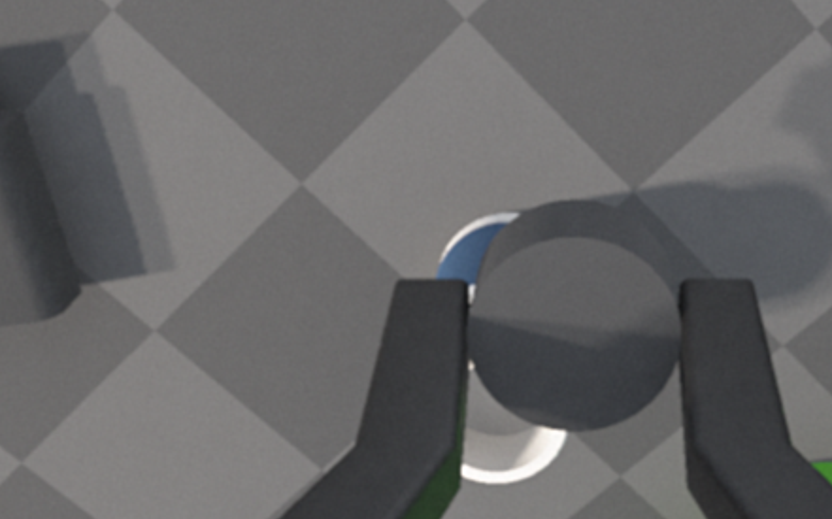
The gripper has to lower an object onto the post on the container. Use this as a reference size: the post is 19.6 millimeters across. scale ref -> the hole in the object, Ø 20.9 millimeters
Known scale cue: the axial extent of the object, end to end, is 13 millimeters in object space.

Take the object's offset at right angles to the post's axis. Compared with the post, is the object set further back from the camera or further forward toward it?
Further forward
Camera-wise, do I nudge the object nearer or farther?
farther
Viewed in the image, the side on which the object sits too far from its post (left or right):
Right
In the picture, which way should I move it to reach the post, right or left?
left
